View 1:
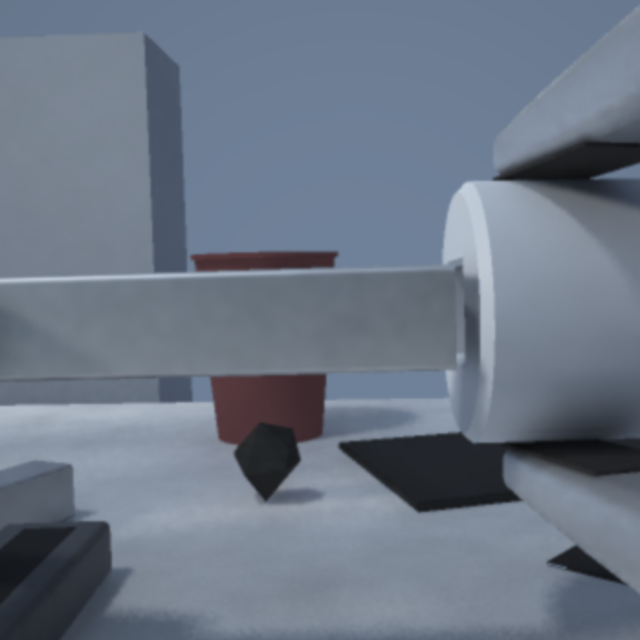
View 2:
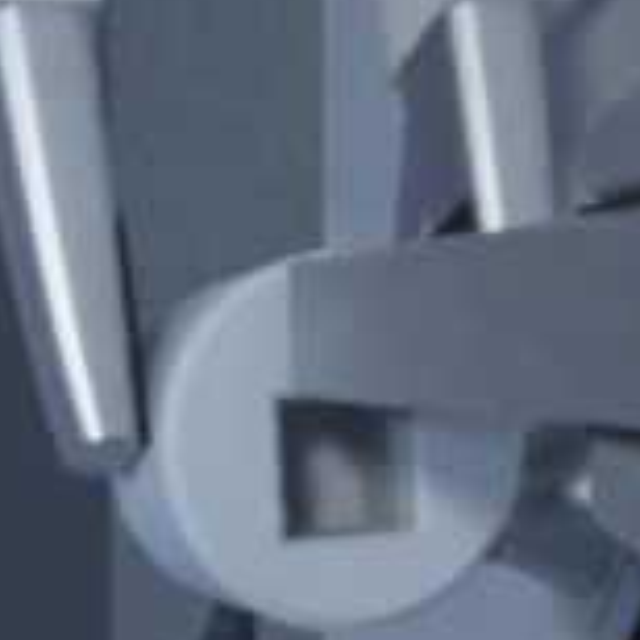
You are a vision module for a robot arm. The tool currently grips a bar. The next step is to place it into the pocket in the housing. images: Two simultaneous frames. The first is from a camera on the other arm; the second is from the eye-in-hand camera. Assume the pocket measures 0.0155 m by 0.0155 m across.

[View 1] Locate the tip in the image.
(450, 316)
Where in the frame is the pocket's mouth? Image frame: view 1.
(455, 311)
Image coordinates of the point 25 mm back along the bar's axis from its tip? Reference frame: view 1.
(283, 320)
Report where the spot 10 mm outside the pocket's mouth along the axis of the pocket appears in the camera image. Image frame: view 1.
(396, 313)
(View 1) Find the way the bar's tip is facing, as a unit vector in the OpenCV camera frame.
[1.00, -0.03, -0.03]
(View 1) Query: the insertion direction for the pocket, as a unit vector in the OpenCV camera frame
[1.00, -0.03, 0.03]
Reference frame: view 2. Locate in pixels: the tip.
(355, 327)
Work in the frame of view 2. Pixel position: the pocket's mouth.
(351, 466)
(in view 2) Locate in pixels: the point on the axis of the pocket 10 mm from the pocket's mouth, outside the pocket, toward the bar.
(381, 467)
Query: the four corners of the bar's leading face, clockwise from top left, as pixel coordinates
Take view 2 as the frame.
(287, 260), (417, 257), (421, 393), (291, 398)
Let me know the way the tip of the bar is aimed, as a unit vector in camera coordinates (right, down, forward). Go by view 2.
[-0.27, 0.01, 0.96]
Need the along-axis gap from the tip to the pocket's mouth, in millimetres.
3.1 mm
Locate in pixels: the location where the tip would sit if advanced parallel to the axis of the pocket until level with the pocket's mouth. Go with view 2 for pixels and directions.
(346, 329)
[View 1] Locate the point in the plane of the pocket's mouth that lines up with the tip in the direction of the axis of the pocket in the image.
(471, 315)
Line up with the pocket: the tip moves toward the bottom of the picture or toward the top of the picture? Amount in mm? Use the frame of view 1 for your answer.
up, 0.7 mm
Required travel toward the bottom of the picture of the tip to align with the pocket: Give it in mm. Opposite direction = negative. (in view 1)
-0.7
